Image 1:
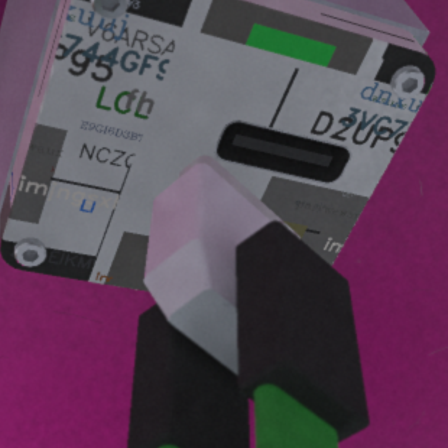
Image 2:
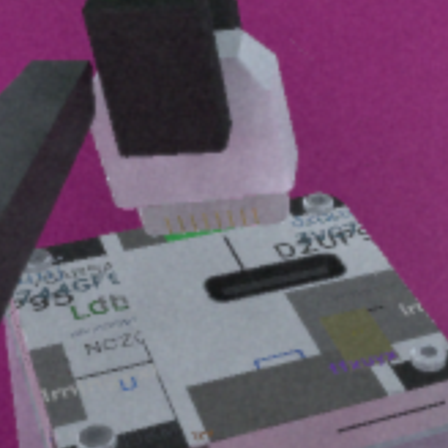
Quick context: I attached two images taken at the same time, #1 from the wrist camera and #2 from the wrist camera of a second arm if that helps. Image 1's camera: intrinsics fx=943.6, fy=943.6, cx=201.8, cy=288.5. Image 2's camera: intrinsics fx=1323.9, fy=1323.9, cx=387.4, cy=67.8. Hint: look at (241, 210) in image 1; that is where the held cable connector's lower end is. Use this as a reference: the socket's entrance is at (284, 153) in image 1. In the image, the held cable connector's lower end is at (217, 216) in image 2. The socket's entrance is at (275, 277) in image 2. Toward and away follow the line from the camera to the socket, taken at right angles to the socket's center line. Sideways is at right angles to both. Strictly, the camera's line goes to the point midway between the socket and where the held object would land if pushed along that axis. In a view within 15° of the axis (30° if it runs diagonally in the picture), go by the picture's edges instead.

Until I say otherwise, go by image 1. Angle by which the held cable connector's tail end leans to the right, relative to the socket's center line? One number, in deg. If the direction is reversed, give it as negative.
-10
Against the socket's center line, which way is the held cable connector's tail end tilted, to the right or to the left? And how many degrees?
10 deg left
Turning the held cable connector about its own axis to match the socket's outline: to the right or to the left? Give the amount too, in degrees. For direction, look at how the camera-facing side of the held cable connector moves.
25 deg left
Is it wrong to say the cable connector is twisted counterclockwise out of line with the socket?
Yes
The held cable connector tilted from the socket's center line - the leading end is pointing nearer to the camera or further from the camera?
Further
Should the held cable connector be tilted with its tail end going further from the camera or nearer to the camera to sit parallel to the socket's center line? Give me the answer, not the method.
Further
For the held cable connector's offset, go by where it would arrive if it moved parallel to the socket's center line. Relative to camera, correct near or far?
Far
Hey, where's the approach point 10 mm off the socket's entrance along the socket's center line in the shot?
(298, 184)
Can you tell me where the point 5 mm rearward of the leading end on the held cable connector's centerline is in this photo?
(241, 227)
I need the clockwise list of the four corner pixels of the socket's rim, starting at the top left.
(228, 119), (354, 149), (335, 184), (212, 157)
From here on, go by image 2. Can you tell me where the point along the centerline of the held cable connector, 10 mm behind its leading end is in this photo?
(205, 170)
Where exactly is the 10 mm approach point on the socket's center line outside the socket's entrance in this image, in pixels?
(275, 230)
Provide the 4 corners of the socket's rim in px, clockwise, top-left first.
(201, 279), (333, 251), (349, 274), (214, 304)
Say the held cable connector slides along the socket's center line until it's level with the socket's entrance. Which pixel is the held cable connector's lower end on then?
(220, 300)
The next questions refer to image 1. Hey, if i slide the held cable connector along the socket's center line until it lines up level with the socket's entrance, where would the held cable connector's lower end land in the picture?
(221, 154)
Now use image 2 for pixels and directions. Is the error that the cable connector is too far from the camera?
No
